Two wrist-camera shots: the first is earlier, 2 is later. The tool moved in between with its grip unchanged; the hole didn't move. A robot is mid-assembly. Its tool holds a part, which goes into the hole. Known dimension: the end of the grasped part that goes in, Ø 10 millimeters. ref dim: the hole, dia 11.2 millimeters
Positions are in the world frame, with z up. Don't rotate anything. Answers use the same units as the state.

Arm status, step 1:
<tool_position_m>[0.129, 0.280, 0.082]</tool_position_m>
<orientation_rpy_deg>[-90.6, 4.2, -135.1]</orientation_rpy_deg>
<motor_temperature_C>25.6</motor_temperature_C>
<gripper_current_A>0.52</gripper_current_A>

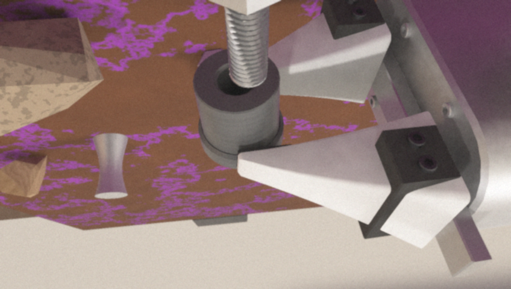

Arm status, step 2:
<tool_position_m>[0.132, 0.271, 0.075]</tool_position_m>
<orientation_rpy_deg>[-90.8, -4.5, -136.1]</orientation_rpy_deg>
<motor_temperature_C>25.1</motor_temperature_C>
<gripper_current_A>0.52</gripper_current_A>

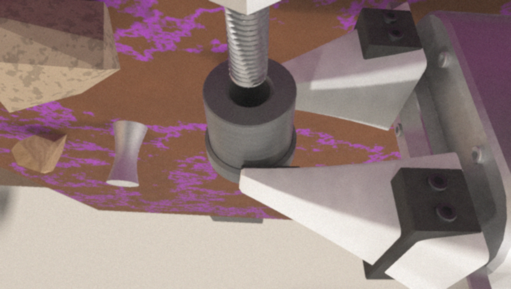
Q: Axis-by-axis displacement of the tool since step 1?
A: [0.003, -0.009, -0.007]
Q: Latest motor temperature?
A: 25.1 C
